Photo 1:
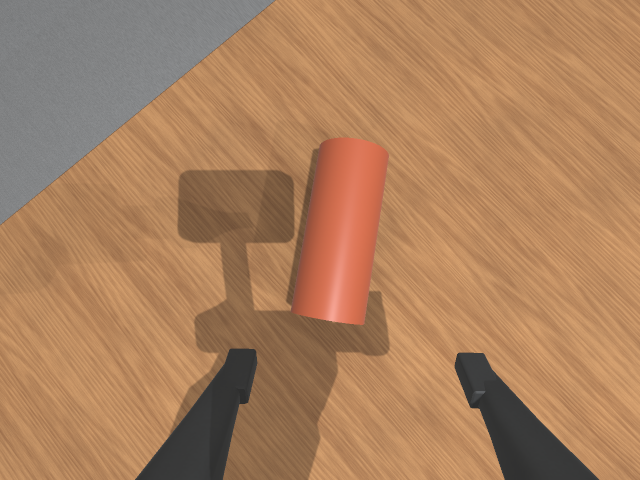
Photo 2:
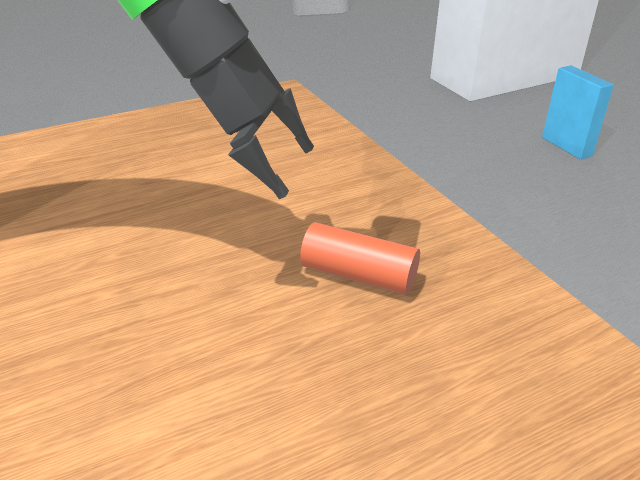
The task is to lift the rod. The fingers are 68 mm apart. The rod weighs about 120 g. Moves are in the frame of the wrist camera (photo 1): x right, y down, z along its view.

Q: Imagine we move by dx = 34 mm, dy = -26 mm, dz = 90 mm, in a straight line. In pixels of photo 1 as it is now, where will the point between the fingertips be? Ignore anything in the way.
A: (399, 264)

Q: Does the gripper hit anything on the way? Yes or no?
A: Yes

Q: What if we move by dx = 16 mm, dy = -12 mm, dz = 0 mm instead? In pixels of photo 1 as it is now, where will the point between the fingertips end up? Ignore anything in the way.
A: (402, 323)

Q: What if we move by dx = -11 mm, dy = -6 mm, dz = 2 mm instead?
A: (324, 337)

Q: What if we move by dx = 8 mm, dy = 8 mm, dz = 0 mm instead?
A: (377, 380)

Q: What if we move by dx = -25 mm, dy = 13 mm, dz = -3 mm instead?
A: (282, 399)

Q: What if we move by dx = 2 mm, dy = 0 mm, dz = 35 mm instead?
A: (353, 332)

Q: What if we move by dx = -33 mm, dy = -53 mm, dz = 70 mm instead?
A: (281, 215)

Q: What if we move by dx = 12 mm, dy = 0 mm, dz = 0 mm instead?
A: (389, 358)
